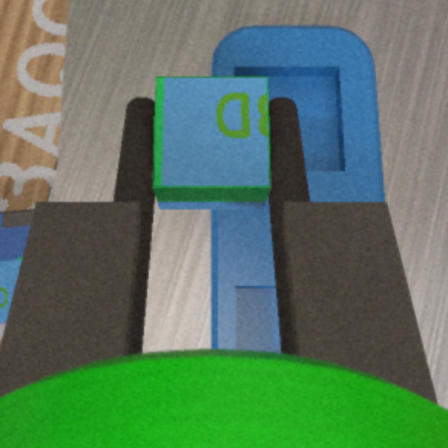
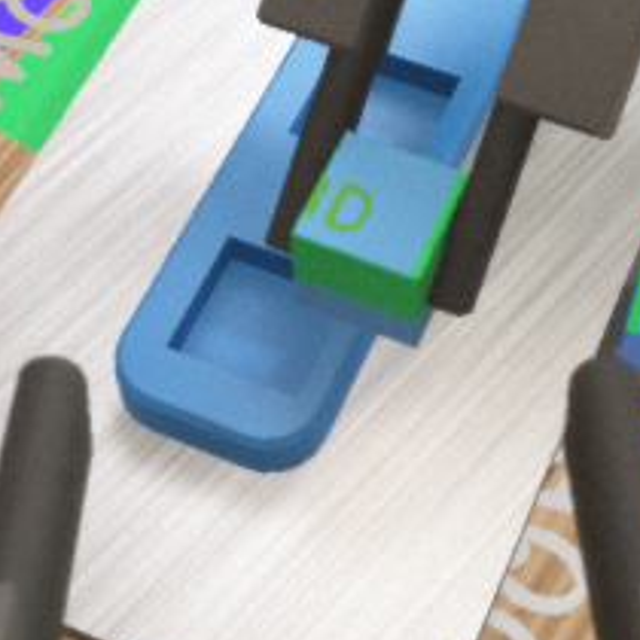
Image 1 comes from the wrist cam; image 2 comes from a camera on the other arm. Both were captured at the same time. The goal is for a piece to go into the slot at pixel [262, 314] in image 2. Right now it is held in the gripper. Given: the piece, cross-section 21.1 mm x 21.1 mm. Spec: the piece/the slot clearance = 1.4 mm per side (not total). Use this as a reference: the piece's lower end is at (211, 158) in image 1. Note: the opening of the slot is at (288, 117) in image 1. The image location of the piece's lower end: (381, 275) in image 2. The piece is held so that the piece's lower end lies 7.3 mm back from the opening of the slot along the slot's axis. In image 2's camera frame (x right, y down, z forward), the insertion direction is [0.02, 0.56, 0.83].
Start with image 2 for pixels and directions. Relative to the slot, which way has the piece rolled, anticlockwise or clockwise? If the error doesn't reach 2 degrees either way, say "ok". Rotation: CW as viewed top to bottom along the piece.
ok
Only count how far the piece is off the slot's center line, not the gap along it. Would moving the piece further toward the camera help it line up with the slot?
Yes
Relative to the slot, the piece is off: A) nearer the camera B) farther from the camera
B
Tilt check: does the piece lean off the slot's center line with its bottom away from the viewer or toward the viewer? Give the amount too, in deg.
1.5 degrees away
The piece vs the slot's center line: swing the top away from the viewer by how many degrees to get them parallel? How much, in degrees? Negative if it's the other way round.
+1.5
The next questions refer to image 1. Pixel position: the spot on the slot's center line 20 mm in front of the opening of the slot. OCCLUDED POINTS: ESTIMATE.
(297, 91)
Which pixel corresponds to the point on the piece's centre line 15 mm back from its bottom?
(211, 140)
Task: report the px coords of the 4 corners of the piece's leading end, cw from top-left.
(162, 110), (261, 110), (263, 209), (159, 209)
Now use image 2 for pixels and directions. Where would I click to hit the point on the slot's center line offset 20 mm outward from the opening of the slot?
(256, 249)
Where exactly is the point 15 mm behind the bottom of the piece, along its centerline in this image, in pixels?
(381, 226)
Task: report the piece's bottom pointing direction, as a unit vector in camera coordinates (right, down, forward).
[0.03, 0.54, 0.84]
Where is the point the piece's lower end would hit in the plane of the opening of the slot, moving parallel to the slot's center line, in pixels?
(381, 298)
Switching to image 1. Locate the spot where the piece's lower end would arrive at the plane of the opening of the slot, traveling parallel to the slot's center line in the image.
(211, 166)
